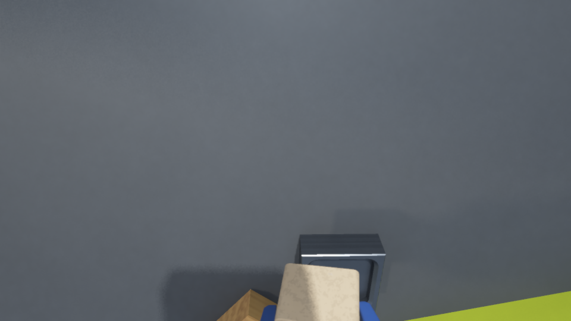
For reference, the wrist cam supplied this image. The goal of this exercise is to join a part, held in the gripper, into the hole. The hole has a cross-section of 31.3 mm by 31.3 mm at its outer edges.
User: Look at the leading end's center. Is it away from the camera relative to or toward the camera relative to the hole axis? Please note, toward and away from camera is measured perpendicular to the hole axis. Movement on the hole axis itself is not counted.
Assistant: toward

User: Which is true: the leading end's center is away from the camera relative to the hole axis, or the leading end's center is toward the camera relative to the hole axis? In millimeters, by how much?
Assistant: toward, 28.2 mm

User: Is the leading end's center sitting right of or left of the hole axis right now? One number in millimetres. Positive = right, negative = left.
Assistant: -8.7

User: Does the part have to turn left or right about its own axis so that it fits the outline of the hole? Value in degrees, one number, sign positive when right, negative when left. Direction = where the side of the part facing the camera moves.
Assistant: 2

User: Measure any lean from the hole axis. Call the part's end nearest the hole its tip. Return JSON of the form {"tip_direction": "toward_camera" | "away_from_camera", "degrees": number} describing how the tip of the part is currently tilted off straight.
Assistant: {"tip_direction": "toward_camera", "degrees": 6}

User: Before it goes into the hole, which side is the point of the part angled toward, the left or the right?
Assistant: It's angled toward the right.

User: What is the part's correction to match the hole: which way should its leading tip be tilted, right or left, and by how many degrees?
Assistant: Left, 11 degrees

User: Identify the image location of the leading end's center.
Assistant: (321, 288)

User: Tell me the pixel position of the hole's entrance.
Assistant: (340, 285)

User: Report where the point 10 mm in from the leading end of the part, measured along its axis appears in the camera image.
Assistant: (318, 311)

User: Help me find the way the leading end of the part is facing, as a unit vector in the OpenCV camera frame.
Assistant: [0.15, -0.58, 0.80]

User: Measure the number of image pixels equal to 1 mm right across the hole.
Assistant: 2.0

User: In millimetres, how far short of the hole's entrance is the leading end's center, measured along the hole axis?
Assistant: 25.9 mm

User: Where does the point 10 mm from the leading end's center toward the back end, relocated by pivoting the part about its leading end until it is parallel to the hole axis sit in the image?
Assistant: (323, 309)

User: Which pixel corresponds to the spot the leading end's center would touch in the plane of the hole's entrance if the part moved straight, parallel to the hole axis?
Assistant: (315, 244)
